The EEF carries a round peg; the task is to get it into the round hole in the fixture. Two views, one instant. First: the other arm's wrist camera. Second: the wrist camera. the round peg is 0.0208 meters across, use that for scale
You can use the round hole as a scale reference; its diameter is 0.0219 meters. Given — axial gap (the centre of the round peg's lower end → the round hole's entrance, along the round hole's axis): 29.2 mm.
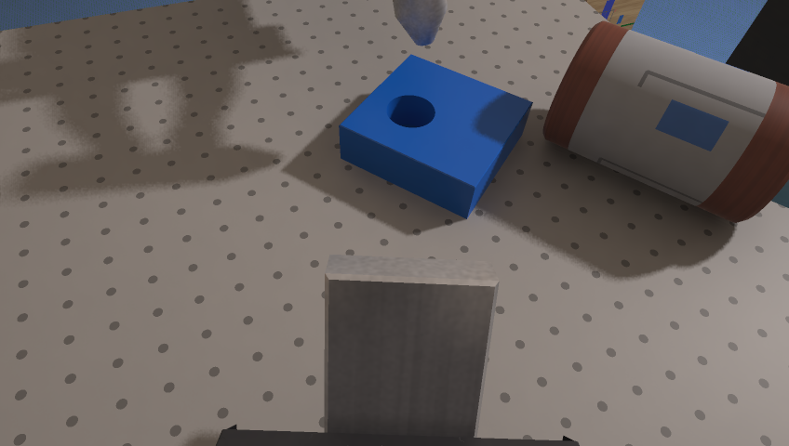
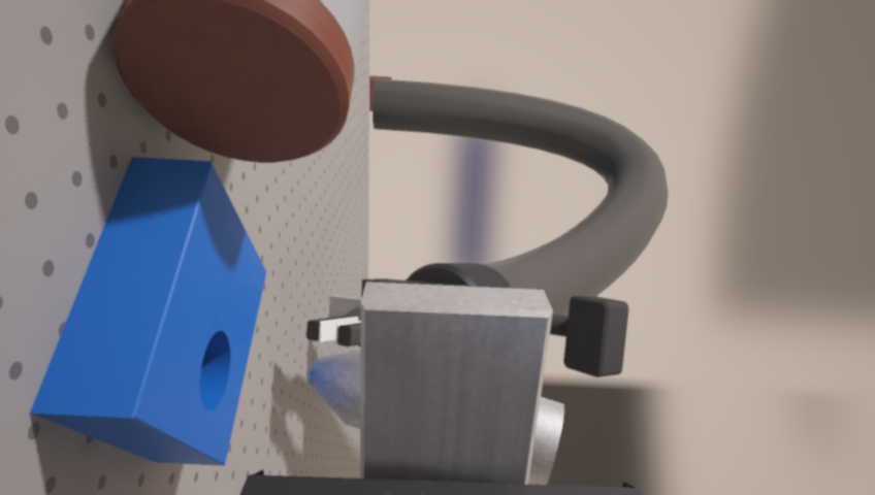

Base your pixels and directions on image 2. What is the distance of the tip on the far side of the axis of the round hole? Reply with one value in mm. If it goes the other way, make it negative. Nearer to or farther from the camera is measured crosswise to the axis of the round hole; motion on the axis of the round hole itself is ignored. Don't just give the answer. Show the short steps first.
Image 2: tip at (315, 370), round hole at (216, 370)
Image 1: tip at (424, 41), round hole at (410, 110)
Let g be the gap along the axis, d the offset away from image 2's camera, and s the offset downward in image 2
s ≈ -1.3 mm
In image 2 it looks 24.2 mm out along the axis: 0.94 g + 0.34 d = 24.2
In image 1 it looks 28.1 mm out along the axis: 0.76 g - 0.64 d + 0.11 s = 28.1
Solving: g = 29.2 mm, d = -9.5 mm
Answer: -9.5
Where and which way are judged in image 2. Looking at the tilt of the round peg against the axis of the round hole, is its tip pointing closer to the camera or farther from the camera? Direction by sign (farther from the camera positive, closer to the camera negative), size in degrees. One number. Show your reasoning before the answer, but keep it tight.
If it were straight, the round peg would be seen about 79° from end-on
It's seen about 72° from end-on
Its rear end leans 79 - 72 = 7° closer to the camera, so its tip points farther from the camera
Answer: 7
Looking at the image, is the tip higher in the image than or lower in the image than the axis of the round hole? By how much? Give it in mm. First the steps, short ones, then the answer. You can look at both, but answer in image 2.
Tip at (315, 370), round hole at (216, 370)
Gap along the axis ≈ 29.2 mm
Pushed straight in, it lands at (203, 364)
Its miss has a component of 5.1 px up in the image
Scale that way ≈ 3.82 px/mm
Offset = 5.1 / 3.82 = 1.3 mm
Answer: 1.3 mm higher
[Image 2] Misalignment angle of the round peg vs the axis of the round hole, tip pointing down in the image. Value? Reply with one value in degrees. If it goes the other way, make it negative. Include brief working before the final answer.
Tip at (315, 370)
50 mm back along its center line: (500, 429)
If it were straight, that would be at (505, 379)
The difference has a component of 49.2 px down in the image
At about 4.07 px/mm, that's 49.2 / 4.07 = 12.1 mm
Its rear end leans asin(12.1 / 50) = 14° that way, so its tip points up in the image
Answer: -14
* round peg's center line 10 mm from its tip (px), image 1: (421, 17)
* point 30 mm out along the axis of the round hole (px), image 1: (416, 52)
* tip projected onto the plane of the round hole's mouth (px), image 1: (418, 98)
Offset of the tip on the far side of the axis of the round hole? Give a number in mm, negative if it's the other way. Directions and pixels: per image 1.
9.1
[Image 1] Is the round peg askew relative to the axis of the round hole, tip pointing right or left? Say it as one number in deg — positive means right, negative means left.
13
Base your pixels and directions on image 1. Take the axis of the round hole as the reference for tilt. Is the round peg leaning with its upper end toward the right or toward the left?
Its upper end is leaning toward the left.
